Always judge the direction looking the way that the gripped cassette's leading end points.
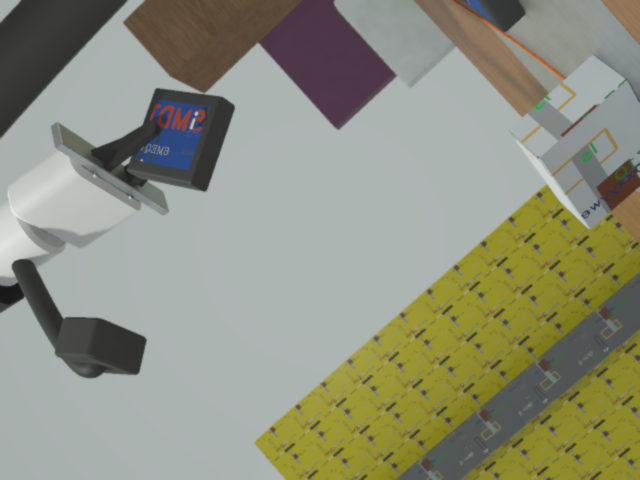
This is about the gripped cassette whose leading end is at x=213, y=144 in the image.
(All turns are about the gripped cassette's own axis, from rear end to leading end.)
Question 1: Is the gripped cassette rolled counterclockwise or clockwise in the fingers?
Clockwise
